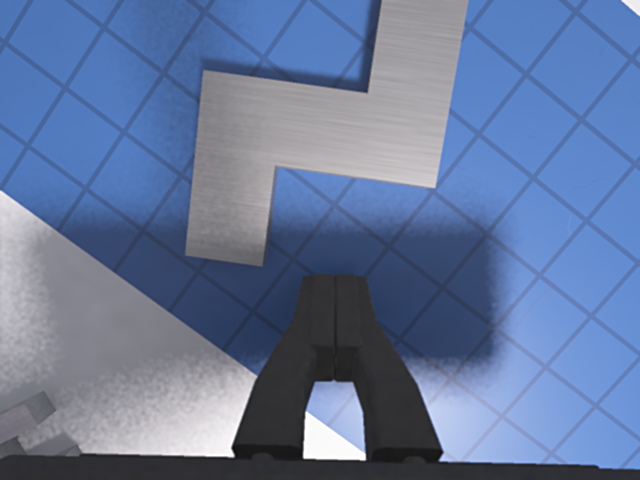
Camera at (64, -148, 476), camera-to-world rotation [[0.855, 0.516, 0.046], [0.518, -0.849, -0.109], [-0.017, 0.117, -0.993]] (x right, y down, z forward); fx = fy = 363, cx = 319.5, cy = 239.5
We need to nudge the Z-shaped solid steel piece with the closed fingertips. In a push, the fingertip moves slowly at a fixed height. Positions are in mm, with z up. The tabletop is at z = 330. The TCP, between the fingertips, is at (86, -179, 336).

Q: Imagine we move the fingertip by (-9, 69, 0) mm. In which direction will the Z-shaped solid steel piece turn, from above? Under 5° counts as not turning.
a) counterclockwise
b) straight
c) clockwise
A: a
